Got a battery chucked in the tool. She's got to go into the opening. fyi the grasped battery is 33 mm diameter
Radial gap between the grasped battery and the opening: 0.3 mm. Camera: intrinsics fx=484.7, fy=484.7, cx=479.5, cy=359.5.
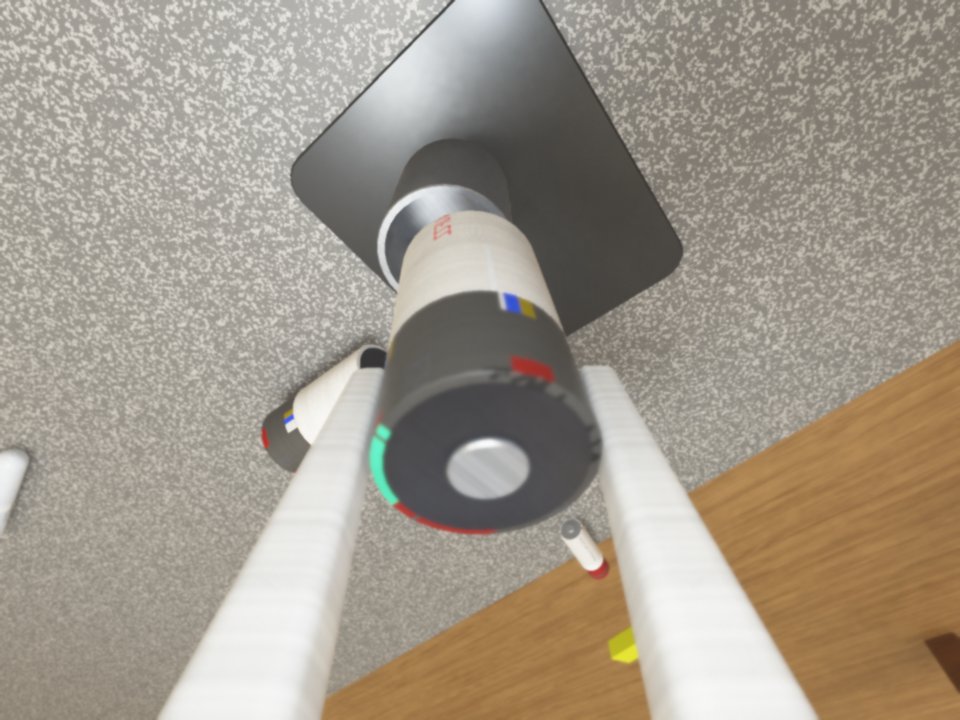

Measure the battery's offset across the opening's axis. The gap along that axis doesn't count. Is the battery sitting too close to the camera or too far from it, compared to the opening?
Too close
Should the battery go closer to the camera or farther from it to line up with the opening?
Farther
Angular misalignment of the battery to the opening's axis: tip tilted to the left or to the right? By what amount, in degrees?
Left, 3°
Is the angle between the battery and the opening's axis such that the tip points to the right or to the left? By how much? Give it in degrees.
Left, 3°
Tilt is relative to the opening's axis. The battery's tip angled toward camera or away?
away
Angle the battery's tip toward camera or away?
toward
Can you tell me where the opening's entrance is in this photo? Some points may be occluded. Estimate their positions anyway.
(446, 254)
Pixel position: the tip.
(470, 277)
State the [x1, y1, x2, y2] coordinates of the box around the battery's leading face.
[402, 210, 537, 334]
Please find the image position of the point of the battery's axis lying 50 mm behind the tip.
(483, 414)
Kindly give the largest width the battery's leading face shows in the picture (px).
135 px
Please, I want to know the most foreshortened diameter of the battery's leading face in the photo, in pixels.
123 px
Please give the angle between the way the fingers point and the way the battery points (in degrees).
5°
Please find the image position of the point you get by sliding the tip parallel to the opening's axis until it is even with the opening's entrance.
(471, 249)
